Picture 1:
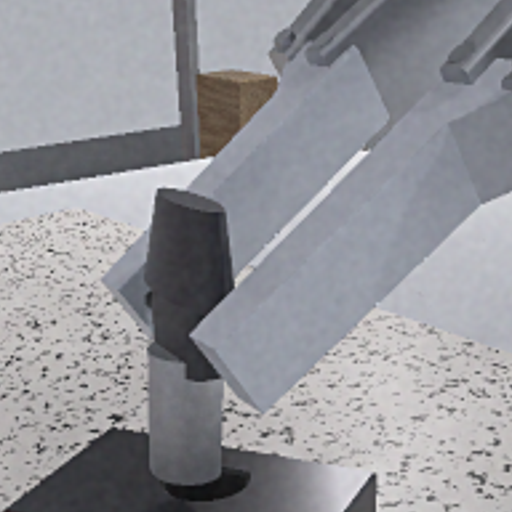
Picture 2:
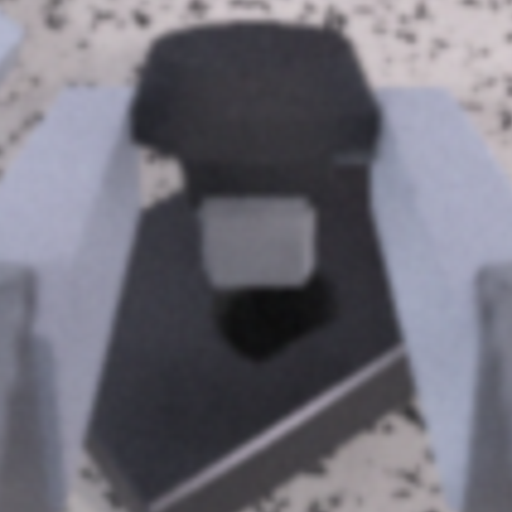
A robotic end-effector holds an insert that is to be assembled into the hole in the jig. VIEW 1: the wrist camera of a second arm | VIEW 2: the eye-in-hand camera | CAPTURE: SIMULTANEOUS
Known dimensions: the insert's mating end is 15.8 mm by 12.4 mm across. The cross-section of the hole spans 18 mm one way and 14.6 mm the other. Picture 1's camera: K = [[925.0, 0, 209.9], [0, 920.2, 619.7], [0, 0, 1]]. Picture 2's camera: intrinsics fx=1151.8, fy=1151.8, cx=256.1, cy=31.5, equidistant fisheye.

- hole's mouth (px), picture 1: [205, 478]
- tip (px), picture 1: [187, 468]
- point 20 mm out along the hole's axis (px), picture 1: [199, 391]
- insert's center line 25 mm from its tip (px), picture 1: [188, 351]
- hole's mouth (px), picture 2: [277, 309]
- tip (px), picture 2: [258, 260]
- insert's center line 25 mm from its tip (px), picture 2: [255, 173]
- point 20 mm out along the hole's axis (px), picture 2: [279, 237]
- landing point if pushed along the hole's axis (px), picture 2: [258, 278]
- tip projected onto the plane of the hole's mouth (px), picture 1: [188, 491]
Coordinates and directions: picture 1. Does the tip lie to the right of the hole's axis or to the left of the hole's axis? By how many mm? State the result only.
3.7 mm left
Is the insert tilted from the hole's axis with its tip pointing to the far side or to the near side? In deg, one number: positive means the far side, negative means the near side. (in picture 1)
-1
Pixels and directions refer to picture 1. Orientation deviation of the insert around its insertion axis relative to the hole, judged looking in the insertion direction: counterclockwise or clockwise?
clockwise
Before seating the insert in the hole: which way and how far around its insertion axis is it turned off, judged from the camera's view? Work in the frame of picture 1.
clockwise 35°
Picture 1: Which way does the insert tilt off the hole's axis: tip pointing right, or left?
left
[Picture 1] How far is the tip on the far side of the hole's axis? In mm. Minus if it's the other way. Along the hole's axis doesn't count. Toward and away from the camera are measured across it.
-4.9
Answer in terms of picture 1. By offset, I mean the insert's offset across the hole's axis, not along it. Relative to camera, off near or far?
Near
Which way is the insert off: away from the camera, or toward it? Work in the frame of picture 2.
away
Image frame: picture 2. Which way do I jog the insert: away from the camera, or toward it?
toward
